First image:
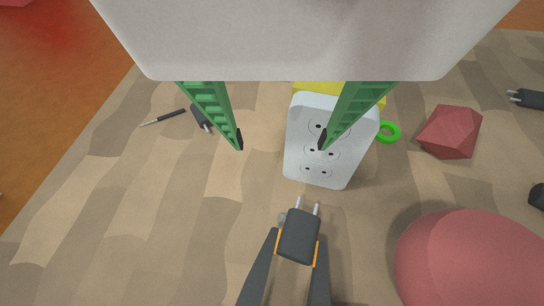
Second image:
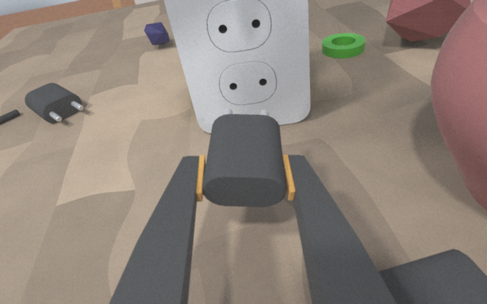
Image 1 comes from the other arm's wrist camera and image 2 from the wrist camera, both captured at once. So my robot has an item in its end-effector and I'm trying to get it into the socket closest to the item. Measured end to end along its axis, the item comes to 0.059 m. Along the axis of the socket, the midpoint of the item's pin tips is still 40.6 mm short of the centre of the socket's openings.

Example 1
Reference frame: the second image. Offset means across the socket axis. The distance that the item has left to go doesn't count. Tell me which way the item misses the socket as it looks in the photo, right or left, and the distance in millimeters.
Left, 2.3 millimeters

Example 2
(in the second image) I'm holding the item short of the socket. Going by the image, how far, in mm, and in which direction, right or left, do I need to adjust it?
2.3 mm, right

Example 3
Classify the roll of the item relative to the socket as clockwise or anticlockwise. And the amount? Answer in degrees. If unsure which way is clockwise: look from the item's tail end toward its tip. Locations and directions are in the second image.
clockwise, 9°

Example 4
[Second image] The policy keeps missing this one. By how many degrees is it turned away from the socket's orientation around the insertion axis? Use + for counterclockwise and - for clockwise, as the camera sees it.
-9°

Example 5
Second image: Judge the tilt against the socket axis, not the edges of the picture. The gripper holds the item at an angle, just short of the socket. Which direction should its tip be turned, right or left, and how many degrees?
Left, 3 degrees

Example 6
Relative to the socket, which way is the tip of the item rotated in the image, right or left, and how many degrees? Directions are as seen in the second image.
Right, 3 degrees

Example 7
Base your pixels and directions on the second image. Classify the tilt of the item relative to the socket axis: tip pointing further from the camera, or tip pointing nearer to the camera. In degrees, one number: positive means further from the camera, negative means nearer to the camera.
-1

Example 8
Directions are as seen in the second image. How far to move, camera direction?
4.8 mm away from the camera.
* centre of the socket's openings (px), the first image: (315, 170)
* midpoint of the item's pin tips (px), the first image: (308, 200)
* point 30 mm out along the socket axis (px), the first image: (311, 193)
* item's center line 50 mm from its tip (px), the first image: (295, 249)
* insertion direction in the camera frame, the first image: [0.26, -0.79, 0.55]
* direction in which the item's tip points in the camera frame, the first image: [0.32, -0.79, 0.53]
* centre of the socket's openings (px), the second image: (248, 84)
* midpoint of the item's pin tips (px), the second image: (246, 111)
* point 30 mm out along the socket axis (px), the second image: (250, 108)
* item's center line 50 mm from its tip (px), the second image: (244, 177)
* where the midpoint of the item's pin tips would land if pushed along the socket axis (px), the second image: (243, 77)
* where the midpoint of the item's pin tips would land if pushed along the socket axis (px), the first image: (314, 167)

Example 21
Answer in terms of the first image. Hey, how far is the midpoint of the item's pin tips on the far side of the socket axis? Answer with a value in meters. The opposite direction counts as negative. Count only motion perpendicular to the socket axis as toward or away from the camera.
-0.0051

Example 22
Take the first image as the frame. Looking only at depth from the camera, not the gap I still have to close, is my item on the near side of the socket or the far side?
It's on the near side.
